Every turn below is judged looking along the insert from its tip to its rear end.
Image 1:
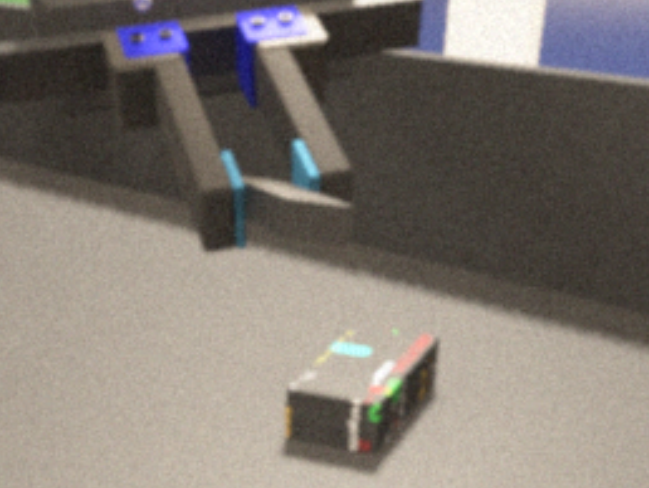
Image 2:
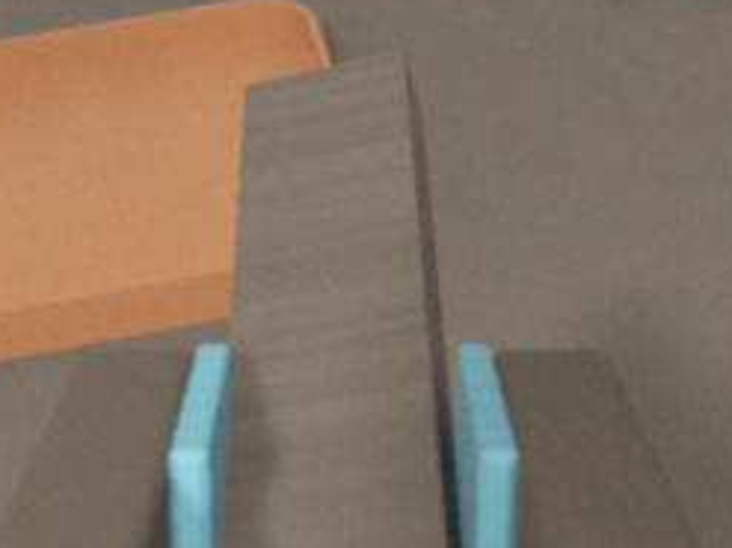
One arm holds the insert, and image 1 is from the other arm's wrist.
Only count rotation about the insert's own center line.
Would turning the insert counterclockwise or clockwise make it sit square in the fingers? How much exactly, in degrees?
counterclockwise, 14.8°

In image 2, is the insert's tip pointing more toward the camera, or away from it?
away
